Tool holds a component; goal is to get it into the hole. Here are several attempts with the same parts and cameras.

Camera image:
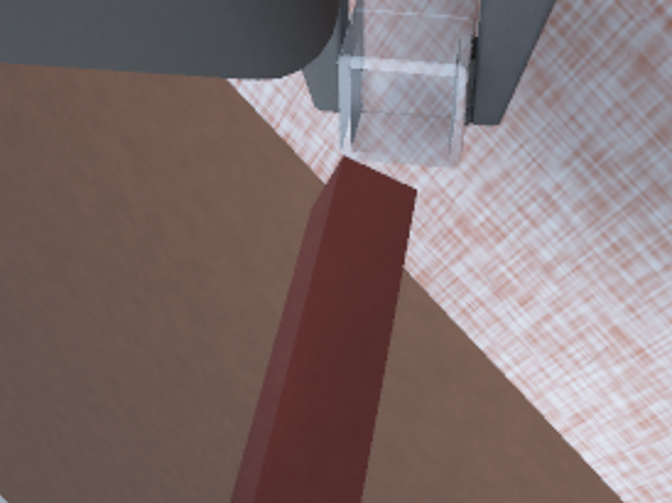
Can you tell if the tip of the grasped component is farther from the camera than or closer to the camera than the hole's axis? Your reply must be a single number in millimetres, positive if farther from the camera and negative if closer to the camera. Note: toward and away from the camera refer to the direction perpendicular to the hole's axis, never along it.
-2

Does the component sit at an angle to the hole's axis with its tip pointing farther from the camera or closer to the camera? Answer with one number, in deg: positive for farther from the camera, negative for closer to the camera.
0

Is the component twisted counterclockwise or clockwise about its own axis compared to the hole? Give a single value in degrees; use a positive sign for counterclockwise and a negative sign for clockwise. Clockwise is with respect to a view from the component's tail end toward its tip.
-25

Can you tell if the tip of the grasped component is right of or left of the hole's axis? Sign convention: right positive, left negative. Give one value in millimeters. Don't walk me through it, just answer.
-3
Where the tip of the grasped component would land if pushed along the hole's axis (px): (385, 103)
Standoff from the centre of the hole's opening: 28 mm

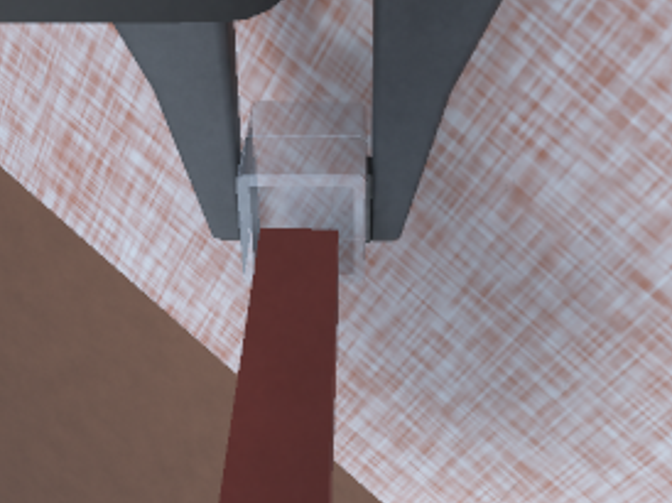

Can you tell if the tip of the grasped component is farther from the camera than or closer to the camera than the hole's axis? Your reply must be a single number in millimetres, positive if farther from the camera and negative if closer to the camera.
0

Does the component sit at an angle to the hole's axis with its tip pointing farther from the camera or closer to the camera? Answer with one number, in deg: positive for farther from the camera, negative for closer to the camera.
0

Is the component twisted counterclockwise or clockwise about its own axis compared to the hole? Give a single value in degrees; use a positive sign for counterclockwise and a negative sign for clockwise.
0

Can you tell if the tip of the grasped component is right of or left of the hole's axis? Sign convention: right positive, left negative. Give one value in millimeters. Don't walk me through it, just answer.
0
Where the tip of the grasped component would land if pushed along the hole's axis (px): (302, 231)
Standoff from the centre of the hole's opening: 10 mm

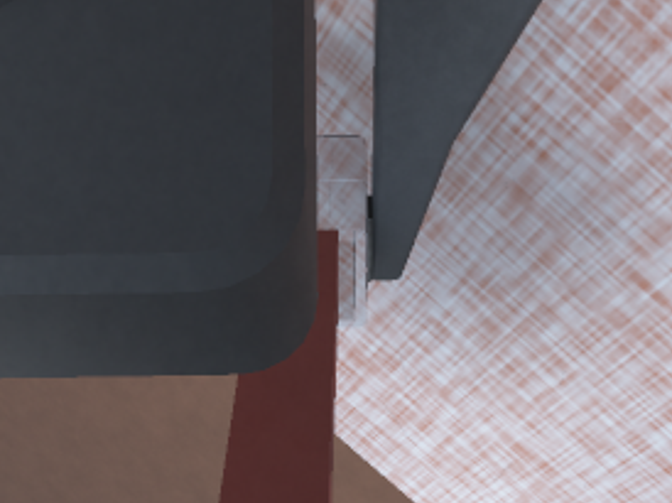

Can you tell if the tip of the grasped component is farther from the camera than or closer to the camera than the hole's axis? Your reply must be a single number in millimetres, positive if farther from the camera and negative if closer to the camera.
-7

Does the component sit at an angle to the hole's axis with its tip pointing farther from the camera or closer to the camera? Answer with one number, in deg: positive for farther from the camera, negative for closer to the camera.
6

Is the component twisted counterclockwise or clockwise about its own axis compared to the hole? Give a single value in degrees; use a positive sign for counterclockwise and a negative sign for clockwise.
0

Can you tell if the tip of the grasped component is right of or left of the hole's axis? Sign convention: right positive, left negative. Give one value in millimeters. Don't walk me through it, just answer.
-1
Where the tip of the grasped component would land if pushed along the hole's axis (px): (300, 251)
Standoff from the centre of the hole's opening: 3 mm

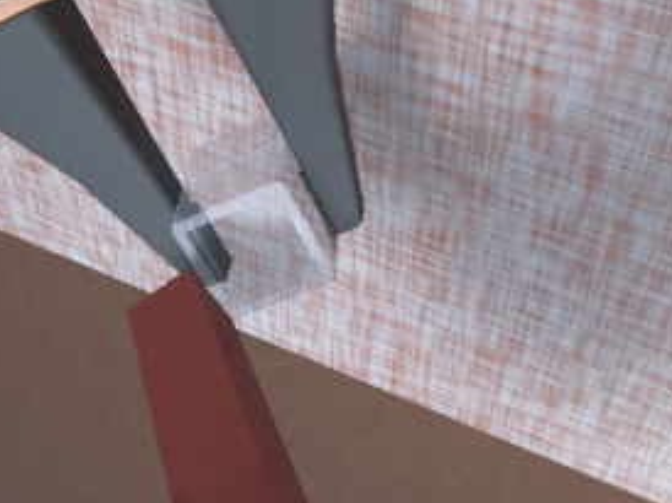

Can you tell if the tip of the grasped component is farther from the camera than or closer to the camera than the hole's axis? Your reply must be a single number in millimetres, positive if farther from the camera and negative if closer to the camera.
9

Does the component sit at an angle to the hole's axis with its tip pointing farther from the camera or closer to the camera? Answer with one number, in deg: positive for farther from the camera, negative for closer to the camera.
12

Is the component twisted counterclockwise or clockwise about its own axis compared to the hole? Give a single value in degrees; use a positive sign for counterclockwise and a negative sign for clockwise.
4

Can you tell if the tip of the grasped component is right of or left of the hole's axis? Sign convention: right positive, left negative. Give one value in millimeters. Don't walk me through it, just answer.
-11
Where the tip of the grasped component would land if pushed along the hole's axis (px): (188, 280)
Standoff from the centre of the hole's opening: 11 mm

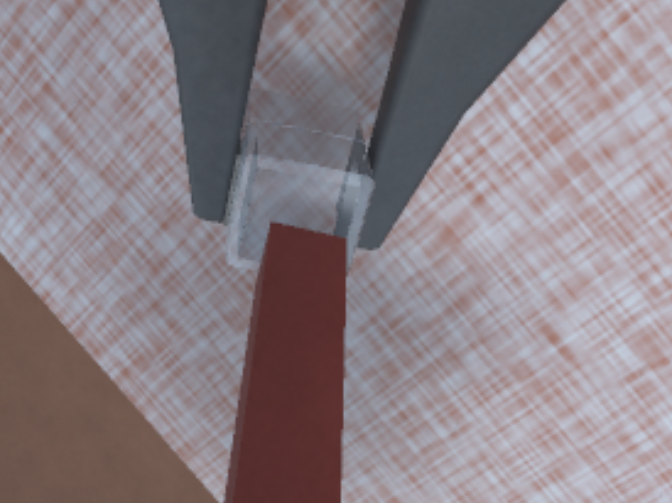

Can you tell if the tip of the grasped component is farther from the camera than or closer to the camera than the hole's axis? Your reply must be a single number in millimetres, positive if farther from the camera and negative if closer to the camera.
3

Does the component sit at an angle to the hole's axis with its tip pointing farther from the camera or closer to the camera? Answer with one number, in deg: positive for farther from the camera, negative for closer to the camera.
-2

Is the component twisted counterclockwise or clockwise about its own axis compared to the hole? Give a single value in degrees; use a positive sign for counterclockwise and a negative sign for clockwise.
-1
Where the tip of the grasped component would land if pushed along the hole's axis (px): (298, 236)
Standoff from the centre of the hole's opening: 9 mm

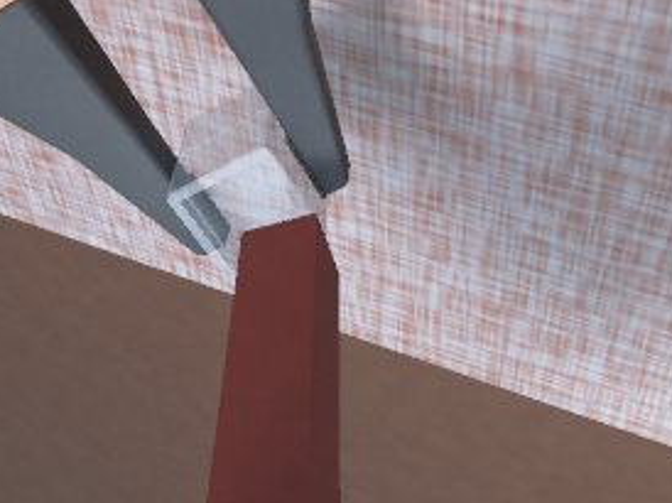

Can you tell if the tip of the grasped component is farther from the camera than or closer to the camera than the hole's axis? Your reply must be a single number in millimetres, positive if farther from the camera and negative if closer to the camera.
-7

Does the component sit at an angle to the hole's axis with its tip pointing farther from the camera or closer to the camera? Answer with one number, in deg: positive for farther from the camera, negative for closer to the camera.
0

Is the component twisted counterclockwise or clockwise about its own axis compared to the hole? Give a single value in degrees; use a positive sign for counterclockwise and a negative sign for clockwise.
-12

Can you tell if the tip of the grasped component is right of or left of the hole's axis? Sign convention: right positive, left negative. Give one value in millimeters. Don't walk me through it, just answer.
9
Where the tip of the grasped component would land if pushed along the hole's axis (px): (296, 192)
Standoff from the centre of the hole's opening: 22 mm
